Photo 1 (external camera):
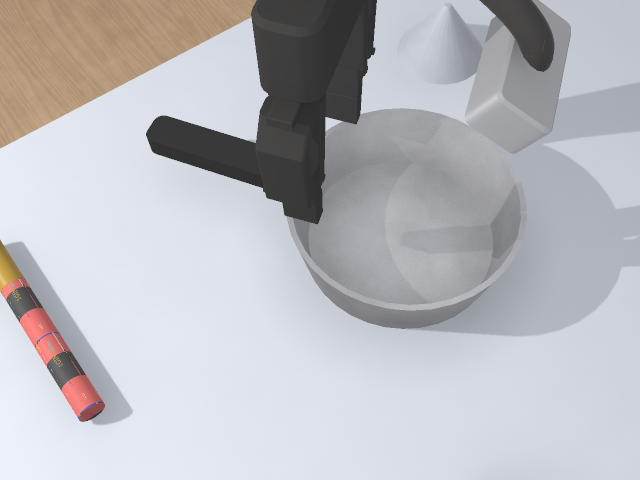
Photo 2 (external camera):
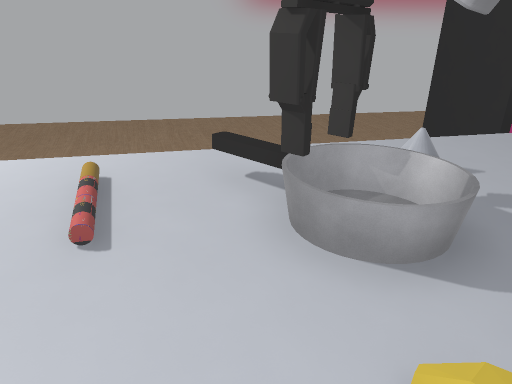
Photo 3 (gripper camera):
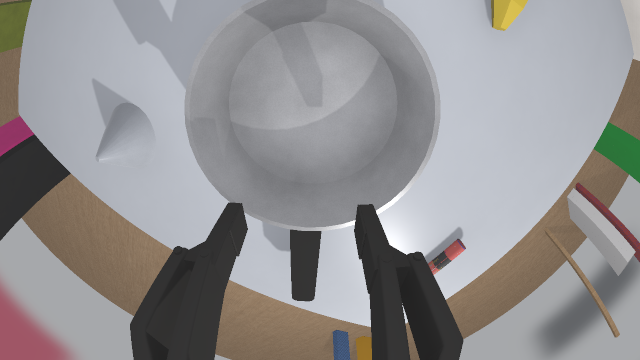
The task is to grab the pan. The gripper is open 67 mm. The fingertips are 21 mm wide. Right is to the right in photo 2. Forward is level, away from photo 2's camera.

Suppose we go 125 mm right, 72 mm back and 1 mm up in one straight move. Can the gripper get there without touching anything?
Yes.
